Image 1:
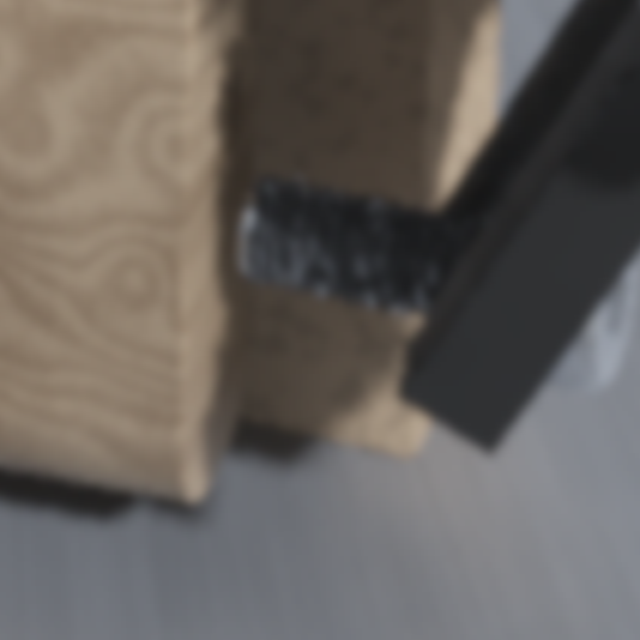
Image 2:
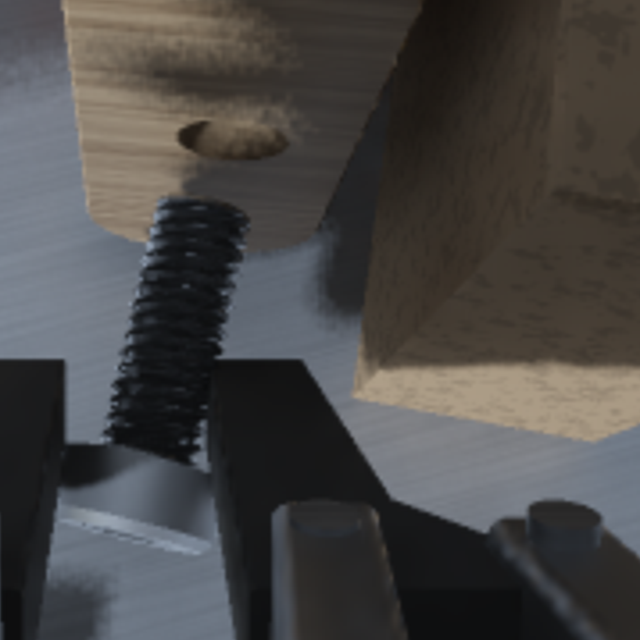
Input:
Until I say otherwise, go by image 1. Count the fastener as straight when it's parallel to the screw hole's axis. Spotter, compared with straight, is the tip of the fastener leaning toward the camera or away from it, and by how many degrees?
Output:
Away from the camera, 7°

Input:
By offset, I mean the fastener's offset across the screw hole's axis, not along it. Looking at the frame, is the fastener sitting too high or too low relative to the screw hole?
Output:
Too low

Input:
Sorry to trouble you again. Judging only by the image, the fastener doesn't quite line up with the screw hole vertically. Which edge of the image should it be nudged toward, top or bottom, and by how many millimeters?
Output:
Top, 11 mm

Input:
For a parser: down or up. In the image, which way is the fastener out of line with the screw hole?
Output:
down

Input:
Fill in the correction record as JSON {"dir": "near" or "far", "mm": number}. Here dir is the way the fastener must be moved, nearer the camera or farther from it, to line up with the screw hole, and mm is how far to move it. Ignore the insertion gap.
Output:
{"dir": "near", "mm": 3}

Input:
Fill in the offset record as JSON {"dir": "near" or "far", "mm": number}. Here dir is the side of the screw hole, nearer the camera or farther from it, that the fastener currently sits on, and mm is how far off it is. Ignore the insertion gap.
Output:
{"dir": "far", "mm": 3}

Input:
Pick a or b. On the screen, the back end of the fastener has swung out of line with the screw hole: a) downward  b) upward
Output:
a
